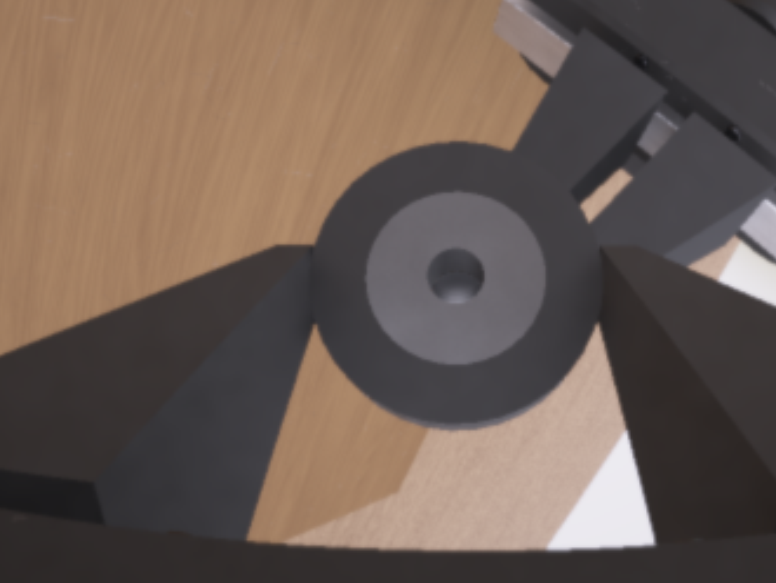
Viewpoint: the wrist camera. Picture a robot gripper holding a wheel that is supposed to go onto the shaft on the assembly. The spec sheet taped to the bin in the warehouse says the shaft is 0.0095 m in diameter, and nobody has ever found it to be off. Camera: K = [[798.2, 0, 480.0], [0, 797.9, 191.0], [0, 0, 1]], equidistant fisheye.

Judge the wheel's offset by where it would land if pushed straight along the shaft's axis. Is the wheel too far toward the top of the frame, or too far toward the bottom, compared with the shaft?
Too far toward the bottom
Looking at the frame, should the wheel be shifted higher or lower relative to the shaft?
Higher
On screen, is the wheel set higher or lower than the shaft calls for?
lower
